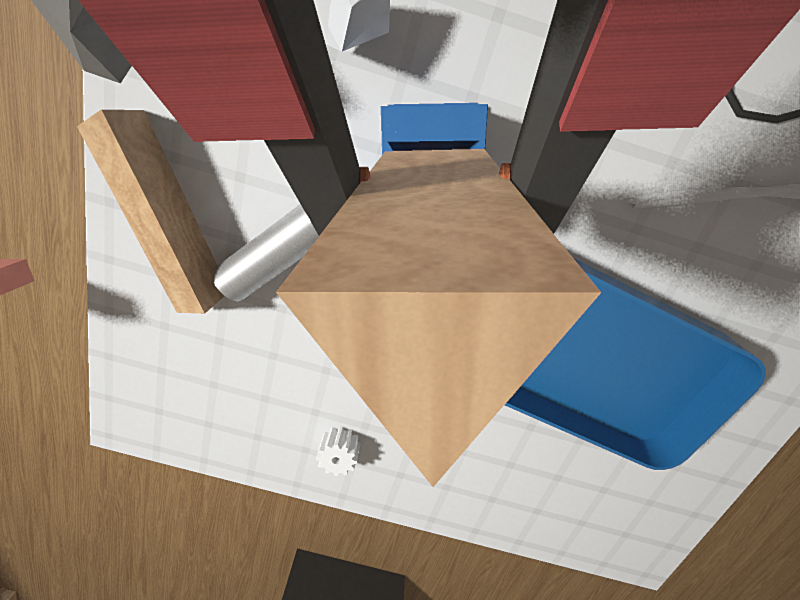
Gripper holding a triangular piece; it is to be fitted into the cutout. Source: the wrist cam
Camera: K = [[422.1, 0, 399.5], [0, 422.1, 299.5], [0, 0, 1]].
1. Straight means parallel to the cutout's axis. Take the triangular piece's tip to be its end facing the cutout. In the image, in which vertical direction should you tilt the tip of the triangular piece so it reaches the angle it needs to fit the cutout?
Down
